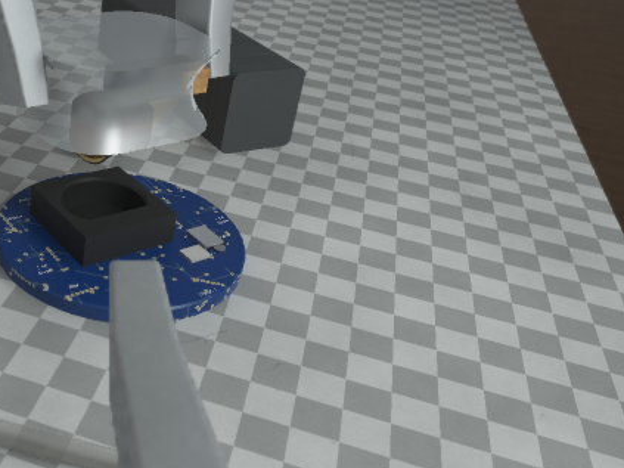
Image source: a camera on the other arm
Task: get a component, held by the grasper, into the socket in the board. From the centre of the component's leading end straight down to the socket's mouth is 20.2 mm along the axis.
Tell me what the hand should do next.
It's lined up and straight, so guide it straight in.
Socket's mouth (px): [103, 198]
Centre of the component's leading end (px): [108, 144]
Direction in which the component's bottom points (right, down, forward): [-0.10, 0.87, 0.47]
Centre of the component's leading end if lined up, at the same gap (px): [109, 144]
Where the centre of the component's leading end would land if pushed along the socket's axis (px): [102, 198]
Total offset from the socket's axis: 0 mm
